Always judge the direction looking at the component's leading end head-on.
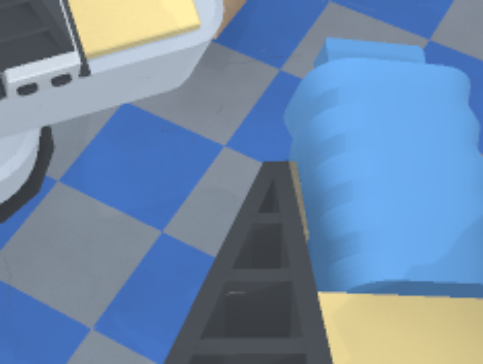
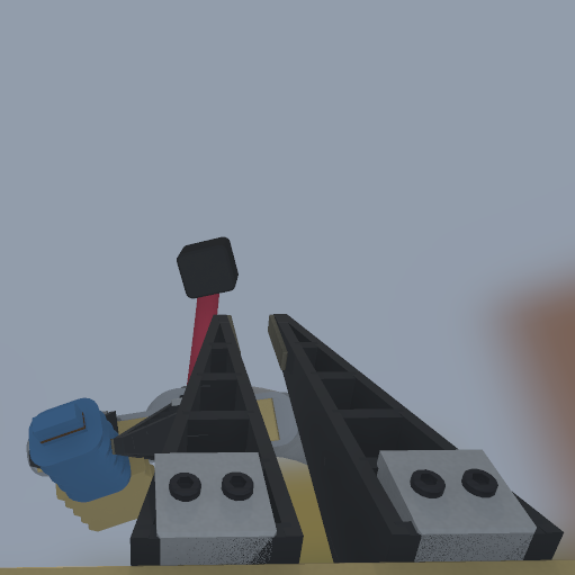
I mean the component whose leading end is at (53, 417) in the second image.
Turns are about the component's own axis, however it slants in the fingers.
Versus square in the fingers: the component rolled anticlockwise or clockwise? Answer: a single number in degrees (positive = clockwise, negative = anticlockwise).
-13

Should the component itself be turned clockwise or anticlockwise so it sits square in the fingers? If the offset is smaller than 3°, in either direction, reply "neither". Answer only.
clockwise

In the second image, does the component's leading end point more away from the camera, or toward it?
toward
